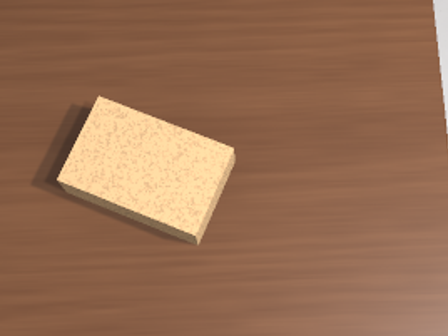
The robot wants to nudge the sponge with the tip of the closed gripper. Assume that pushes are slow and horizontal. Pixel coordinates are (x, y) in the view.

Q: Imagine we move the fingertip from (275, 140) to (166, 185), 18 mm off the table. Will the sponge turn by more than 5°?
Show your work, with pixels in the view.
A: In the view, it goes mostly left.
The center of mass is at (148, 170).
The push's line passes below the center of mass.
Pushing left, below the center of mass, turns it clockwise.
Answer: Yes
